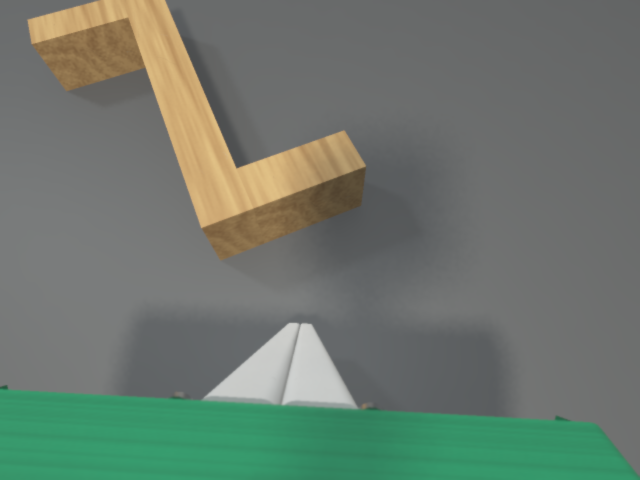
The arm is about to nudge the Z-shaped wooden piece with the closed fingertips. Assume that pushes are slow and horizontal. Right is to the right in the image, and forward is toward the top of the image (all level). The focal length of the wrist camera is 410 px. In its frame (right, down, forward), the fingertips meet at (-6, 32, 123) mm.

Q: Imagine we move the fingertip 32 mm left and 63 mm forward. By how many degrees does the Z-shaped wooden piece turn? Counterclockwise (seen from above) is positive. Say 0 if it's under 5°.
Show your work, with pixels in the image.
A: The push goes from (300, 346) to (216, 174).
In the image, it goes mostly up.
The center of mass is at (186, 108). Projected to the push's height, it's at (189, 115).
The push's line passes through the center of mass.
Pushing up, through the center of mass, slides it with almost no turn.
Answer: 0

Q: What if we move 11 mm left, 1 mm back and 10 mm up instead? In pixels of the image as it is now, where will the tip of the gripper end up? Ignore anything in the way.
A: (258, 342)
